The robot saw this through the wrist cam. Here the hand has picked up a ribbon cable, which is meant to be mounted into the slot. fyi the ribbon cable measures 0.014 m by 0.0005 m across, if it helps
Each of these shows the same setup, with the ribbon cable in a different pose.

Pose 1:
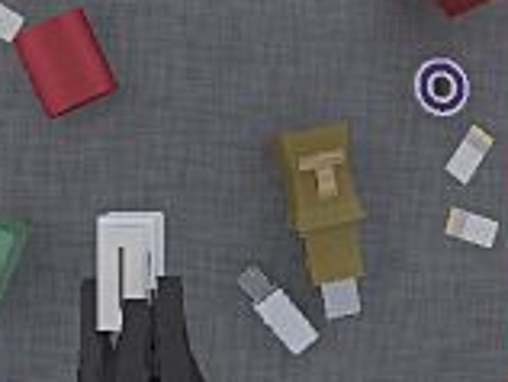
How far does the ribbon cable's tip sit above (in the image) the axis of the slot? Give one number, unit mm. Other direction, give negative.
0

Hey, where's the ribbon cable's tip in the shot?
[149, 282]

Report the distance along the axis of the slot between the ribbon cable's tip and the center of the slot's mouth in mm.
Hard to tell when looking along the axis: about 0 to 9 mm. A side view would settle it.

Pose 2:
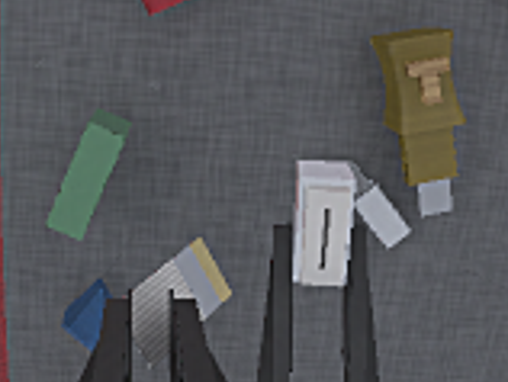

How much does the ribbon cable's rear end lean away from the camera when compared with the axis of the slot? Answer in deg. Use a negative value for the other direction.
11.8

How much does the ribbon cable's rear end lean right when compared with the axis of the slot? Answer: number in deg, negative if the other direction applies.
-29.2

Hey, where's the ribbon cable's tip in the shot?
[215, 265]

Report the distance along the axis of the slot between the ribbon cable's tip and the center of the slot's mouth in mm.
19 mm

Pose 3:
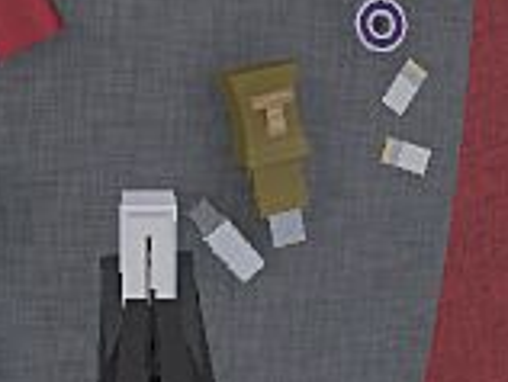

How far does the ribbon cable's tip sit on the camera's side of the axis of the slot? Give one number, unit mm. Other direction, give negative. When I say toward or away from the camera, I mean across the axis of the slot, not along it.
0

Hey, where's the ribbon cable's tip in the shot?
[149, 282]

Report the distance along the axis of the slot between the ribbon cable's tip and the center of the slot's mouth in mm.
Hard to tell from this far: about 2 to 20 mm. A closer look would help.

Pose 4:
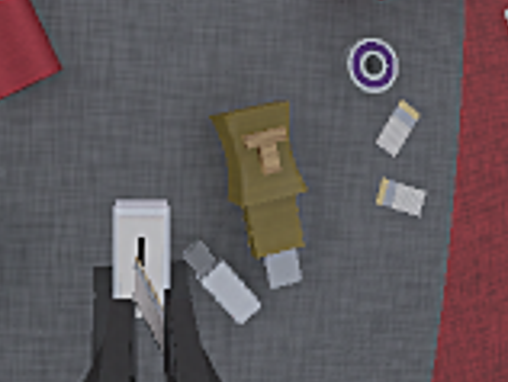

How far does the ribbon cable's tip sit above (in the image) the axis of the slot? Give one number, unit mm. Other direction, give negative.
-1

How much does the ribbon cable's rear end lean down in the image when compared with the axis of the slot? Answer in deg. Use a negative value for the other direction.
5.9

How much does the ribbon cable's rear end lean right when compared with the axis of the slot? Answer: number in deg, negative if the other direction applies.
-0.1

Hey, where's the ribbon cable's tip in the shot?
[149, 282]

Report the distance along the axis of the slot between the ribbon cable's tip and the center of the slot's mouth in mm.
Hard to tell when looking along the axis: about 0 to 18 mm. A side view would settle it.

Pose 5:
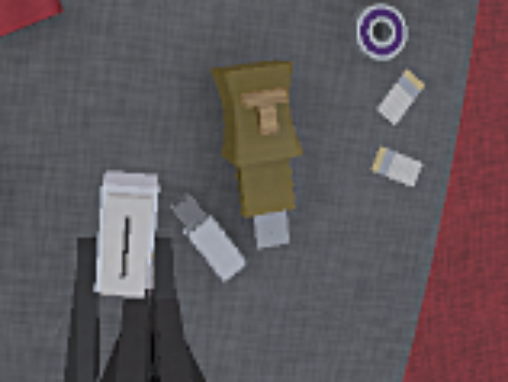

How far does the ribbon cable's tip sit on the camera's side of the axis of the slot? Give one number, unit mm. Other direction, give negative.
-5

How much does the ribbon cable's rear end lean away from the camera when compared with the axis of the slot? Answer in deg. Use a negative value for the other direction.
-0.5

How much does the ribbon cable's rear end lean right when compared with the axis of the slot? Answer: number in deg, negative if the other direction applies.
-1.3

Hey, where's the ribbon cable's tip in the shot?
[151, 283]

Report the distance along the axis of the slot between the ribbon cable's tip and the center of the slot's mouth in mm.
Hard to tell from this far: about 0 to 17 mm. A closer look would help.

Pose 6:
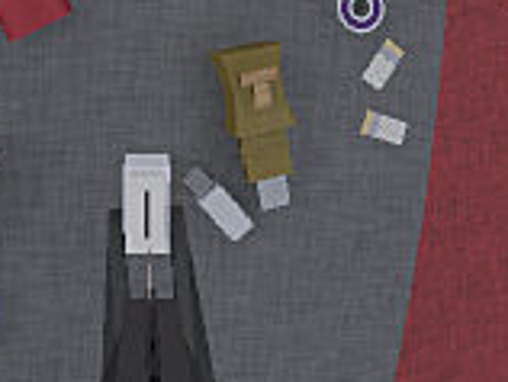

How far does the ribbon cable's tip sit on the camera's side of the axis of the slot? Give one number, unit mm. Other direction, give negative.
0

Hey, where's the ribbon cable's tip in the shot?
[148, 279]

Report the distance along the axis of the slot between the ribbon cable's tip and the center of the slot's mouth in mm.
Hard to tell from this far: about 40 to 62 mm. A closer look would help.

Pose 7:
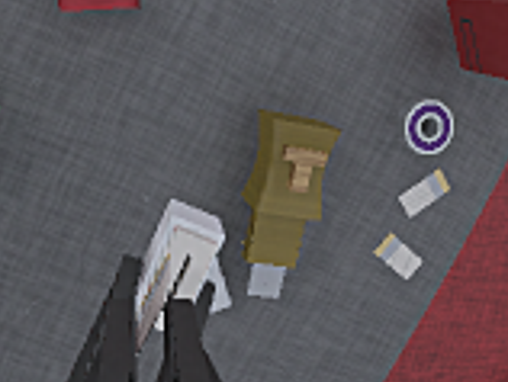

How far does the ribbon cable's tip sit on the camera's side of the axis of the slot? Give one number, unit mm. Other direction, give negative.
3

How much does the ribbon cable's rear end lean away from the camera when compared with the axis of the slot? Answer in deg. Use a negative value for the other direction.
0.8

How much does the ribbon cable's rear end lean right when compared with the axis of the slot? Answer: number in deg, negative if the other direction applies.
-2.1

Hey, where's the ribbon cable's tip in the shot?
[154, 280]

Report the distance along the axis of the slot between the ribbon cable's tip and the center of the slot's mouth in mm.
5 mm

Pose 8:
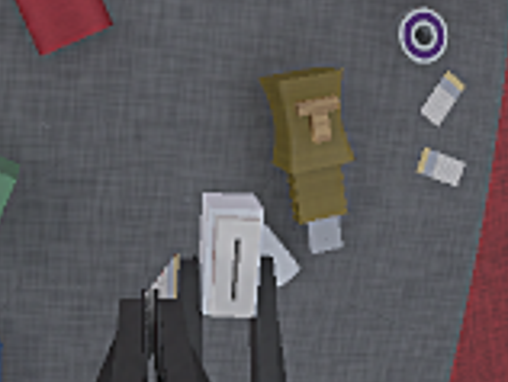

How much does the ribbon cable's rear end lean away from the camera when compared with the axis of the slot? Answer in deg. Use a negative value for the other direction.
-4.4

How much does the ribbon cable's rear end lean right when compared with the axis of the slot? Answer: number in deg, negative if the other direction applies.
-13.4

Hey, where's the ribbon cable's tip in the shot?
[176, 284]

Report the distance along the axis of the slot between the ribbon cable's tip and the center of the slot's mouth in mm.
10 mm
